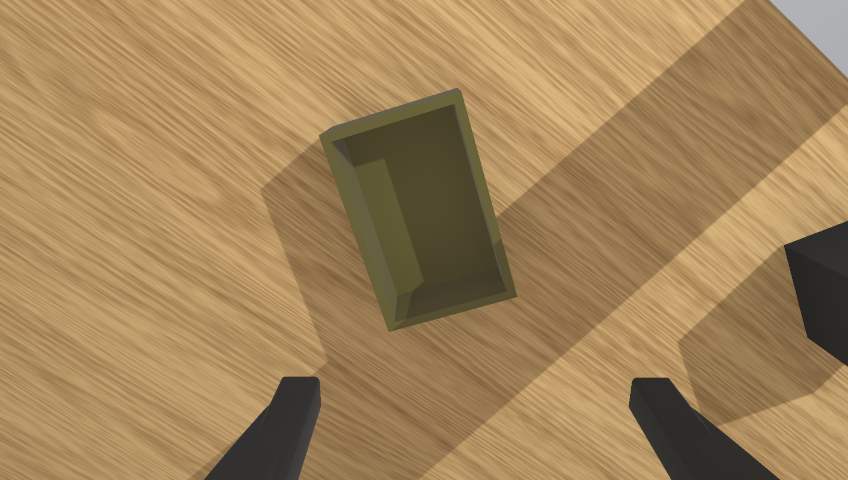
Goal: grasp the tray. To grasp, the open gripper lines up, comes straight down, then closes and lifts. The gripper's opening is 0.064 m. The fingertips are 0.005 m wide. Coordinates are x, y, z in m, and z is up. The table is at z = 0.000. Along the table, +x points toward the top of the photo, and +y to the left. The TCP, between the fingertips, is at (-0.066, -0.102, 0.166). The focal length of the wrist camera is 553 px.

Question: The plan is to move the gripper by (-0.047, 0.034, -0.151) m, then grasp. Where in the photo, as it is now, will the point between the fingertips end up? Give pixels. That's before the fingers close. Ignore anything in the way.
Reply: (377, 301)

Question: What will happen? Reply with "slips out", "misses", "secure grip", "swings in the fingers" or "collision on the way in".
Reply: collision on the way in
